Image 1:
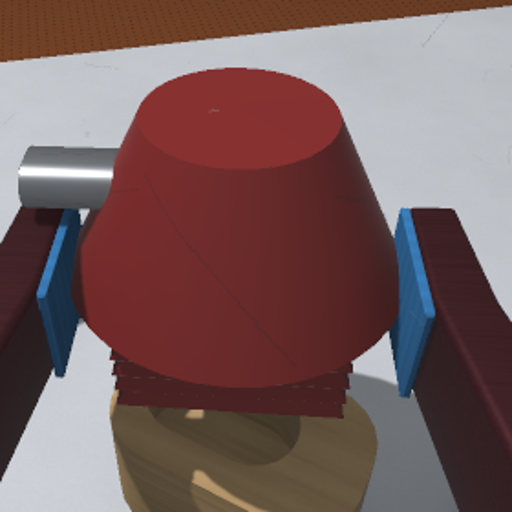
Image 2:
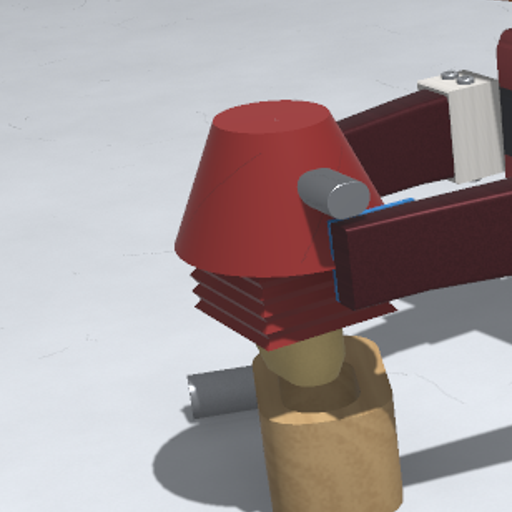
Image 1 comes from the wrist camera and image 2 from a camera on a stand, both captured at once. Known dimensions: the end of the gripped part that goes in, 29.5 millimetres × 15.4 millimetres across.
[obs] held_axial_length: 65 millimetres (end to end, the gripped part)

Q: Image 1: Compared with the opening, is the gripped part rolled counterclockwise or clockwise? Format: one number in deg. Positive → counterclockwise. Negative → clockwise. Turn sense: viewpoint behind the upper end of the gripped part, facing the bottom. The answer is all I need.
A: 24.1
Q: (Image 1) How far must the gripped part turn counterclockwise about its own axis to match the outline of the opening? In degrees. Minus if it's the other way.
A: -24.1
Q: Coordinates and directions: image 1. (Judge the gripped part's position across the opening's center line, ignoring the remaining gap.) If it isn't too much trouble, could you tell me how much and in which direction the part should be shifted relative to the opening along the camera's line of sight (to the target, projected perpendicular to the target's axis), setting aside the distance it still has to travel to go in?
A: 3.0 mm toward the camera
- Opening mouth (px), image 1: (221, 406)
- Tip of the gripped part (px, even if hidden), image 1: (230, 381)
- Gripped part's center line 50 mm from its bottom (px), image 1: (235, 195)
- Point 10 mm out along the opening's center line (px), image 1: (222, 377)
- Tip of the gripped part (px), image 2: (302, 369)
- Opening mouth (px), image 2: (318, 385)
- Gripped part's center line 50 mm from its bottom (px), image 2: (279, 178)
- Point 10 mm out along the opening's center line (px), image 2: (314, 348)
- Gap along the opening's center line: 4.7 mm
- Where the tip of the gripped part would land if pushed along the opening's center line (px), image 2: (304, 386)
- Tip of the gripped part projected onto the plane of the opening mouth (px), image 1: (229, 394)
